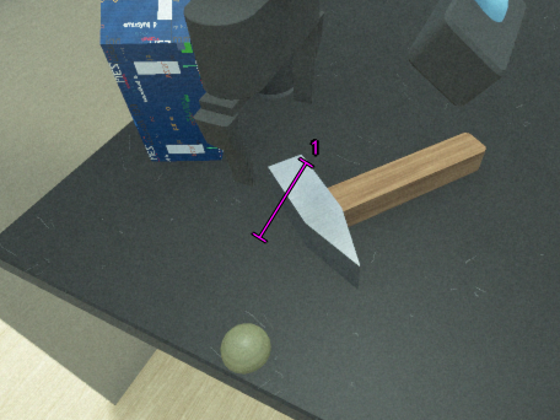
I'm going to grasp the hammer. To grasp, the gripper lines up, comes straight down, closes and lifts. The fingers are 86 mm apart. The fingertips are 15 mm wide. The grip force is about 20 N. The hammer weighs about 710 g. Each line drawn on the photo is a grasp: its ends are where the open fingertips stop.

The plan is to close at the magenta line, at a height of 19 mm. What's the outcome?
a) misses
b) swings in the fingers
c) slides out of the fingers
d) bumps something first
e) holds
b
